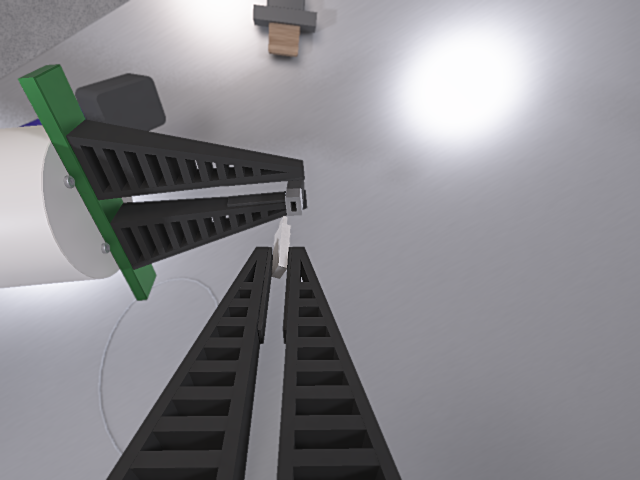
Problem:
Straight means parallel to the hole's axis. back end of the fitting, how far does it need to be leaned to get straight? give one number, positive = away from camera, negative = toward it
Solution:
-8.7°

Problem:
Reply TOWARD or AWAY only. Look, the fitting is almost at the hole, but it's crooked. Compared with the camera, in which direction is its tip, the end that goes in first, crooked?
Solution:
TOWARD

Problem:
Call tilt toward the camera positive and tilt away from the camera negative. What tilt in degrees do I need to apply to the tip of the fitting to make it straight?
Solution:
-8.7°

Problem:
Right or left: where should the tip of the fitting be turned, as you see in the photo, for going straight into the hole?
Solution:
right

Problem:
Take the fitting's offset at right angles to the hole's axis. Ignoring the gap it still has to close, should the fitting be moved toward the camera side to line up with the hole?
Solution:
Yes

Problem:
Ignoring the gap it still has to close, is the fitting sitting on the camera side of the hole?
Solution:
No

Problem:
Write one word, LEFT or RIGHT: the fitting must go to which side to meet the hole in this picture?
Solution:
RIGHT

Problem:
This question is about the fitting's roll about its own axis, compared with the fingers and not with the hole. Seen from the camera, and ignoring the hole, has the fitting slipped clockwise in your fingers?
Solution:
Yes

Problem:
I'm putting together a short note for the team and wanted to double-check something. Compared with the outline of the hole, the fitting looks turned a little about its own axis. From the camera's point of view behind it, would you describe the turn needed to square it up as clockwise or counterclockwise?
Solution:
Counterclockwise

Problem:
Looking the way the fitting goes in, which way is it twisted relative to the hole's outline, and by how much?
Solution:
Clockwise, 29.7°
